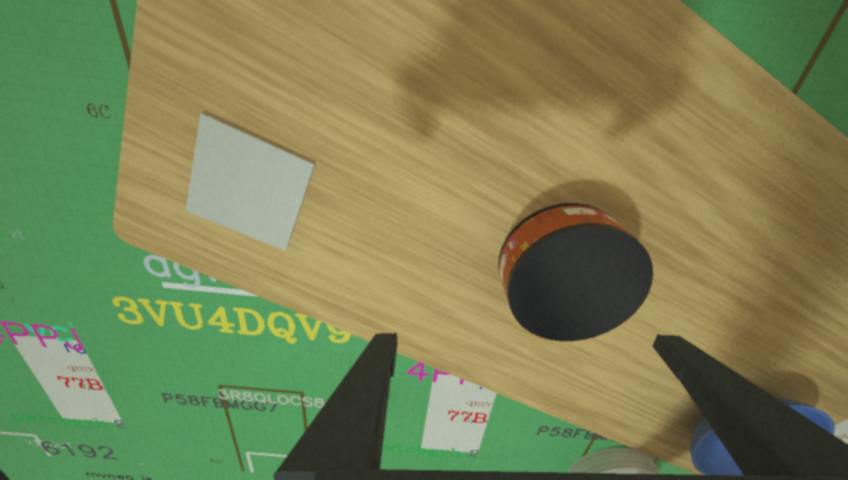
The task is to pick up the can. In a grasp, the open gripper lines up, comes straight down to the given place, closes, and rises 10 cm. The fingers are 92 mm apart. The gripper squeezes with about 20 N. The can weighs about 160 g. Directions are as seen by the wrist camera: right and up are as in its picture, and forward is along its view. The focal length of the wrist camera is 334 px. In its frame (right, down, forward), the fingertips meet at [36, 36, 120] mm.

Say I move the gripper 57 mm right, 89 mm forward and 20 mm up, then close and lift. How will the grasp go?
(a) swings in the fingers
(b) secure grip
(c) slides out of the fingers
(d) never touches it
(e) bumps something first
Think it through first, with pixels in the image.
Open fingertips: [498, 264] and [646, 264]
Their height above the table: 22 mm
Way in: clear.
The fingers overlap it by 13 mm from their tips.
Width at the pads: 82 mm
Once gripped, the pads press on it about 10° from head-on.
Weight: about 160 g
Center of mass: [568, 273], 10 mm horizontally from the middle of where it's gripped
The pads can hold that.
Answer: b

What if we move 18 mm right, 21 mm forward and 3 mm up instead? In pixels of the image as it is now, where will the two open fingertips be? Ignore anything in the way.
[443, 316] and [661, 317]

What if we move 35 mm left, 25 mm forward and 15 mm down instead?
[323, 356] and [533, 358]
